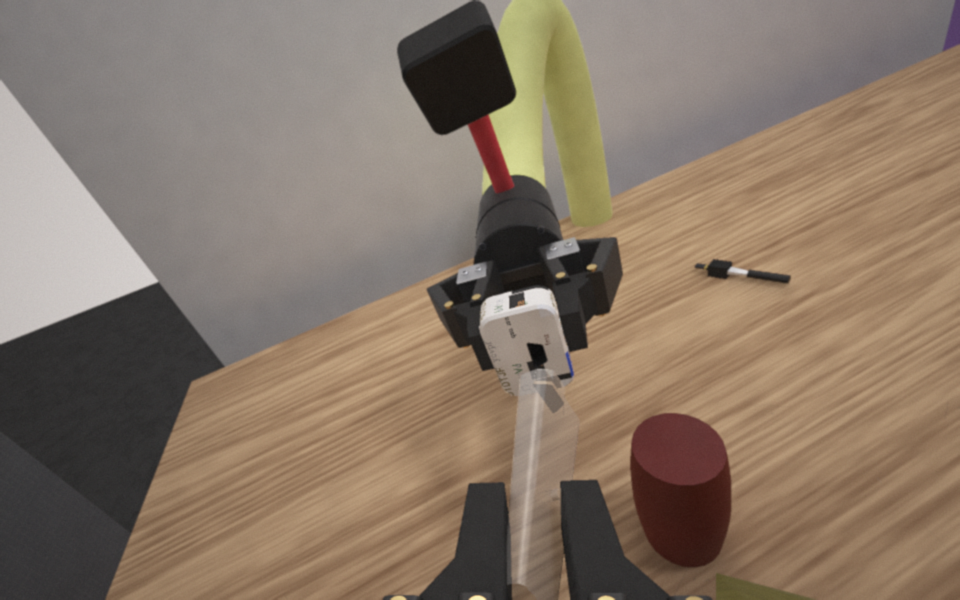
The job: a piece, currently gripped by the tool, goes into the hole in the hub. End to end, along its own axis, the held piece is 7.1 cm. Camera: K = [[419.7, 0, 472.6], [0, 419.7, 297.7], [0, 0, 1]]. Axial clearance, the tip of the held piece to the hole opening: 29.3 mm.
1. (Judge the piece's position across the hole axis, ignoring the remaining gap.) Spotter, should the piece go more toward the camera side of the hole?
No
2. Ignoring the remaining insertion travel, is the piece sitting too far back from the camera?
No.
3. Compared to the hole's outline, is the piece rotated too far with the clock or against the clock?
against
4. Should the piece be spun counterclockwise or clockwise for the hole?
Clockwise
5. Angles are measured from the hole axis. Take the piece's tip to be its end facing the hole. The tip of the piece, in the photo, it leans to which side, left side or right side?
right
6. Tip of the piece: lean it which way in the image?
Left
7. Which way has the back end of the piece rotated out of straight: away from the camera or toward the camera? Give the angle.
Toward the camera, 4.1°
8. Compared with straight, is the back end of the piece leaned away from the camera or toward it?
Toward the camera
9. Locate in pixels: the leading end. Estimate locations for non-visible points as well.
x=552, y=381
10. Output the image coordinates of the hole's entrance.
x=537, y=354
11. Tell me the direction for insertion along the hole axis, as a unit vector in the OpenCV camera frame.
[0.05, -0.53, 0.85]
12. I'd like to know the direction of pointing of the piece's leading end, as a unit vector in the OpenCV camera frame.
[0.23, -0.48, 0.85]
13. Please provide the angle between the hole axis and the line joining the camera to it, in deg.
39.7°
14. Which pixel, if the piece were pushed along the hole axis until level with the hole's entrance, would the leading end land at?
x=544, y=331
